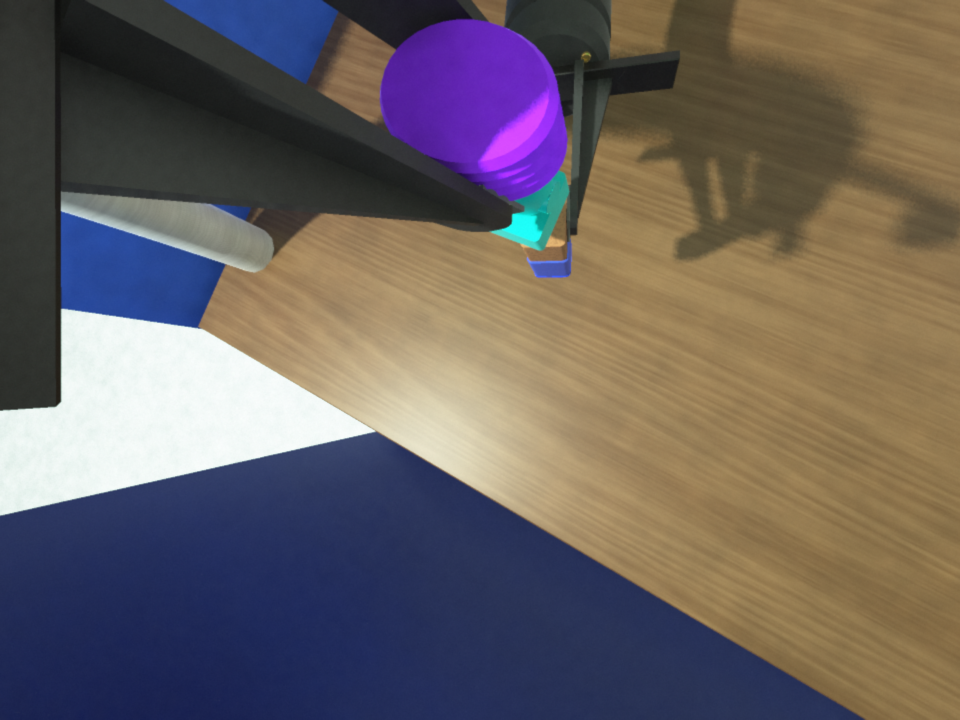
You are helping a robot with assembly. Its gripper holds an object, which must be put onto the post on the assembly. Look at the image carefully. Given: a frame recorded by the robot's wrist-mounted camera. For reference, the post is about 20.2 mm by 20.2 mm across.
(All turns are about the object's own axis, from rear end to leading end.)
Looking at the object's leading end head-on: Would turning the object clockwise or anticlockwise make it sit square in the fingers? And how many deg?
23° clockwise
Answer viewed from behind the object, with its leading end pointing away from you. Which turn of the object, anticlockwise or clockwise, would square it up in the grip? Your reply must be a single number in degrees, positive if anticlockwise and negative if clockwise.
23
